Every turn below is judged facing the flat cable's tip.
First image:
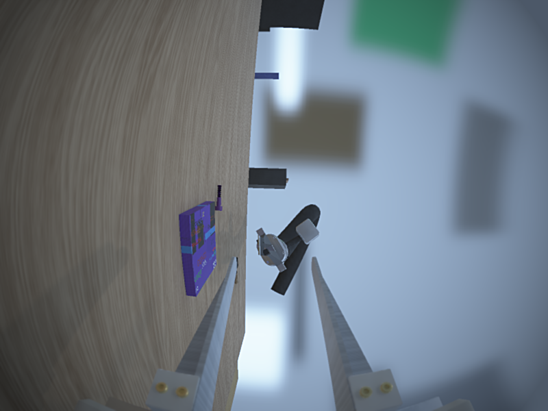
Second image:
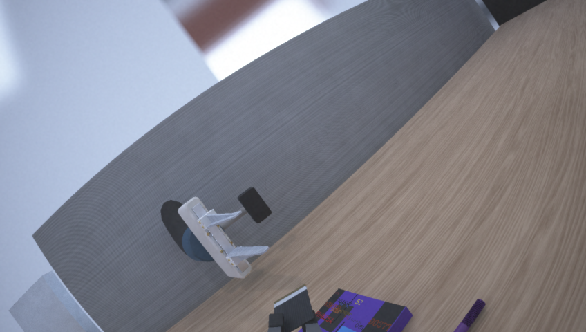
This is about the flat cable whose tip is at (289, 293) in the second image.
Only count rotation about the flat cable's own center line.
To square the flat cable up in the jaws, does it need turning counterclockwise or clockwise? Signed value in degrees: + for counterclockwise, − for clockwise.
28

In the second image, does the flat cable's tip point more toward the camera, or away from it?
Away
